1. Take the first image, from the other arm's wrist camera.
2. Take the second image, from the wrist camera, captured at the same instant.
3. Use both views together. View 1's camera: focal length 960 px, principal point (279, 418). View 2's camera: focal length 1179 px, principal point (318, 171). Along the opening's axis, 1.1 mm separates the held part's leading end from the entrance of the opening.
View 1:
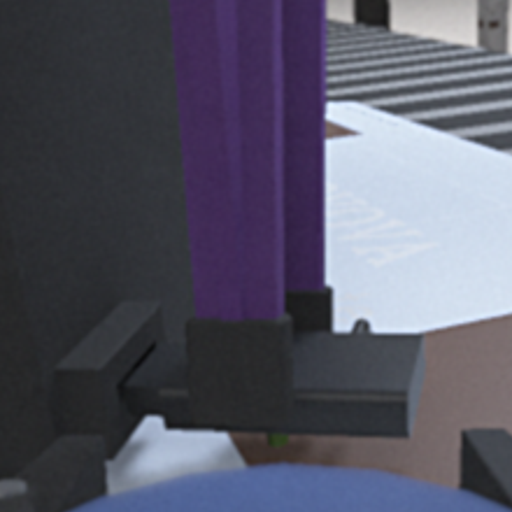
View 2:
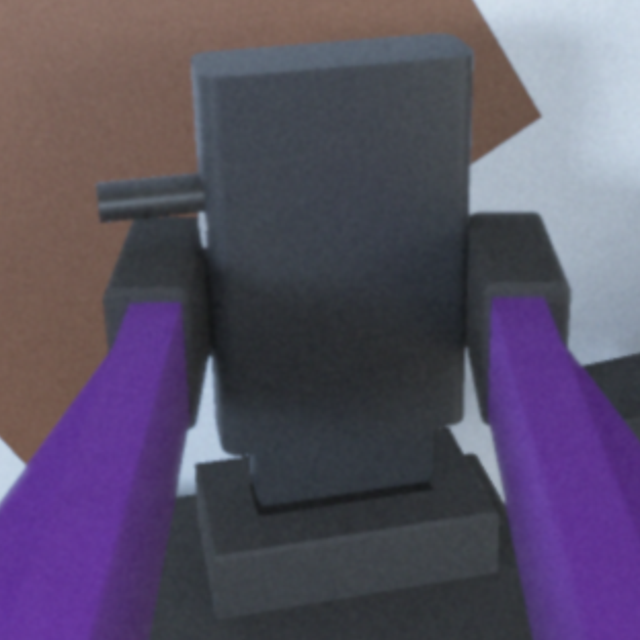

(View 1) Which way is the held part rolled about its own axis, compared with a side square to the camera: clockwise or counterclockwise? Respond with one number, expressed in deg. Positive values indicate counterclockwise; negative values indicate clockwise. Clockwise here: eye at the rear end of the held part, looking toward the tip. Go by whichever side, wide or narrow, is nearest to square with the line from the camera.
25
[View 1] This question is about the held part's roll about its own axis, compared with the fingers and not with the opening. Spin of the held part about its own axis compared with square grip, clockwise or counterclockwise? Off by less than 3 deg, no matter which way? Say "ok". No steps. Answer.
Counterclockwise
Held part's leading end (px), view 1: (145, 377)
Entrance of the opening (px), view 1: (139, 377)
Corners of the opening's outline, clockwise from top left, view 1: (155, 340), (160, 369), (121, 417), (116, 385)
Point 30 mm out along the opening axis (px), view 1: (308, 380)
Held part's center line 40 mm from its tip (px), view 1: (375, 382)
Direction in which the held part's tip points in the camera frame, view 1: [-0.97, -0.03, 0.24]
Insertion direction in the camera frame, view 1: [-0.97, -0.03, 0.24]
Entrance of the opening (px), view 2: (340, 486)
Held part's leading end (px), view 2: (340, 477)
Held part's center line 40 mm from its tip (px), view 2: (333, 124)
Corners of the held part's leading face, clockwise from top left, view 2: (254, 475), (414, 451), (428, 480), (262, 506)
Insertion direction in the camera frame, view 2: [0.02, 0.93, 0.37]
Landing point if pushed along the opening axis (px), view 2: (340, 486)
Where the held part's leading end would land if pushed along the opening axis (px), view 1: (139, 377)
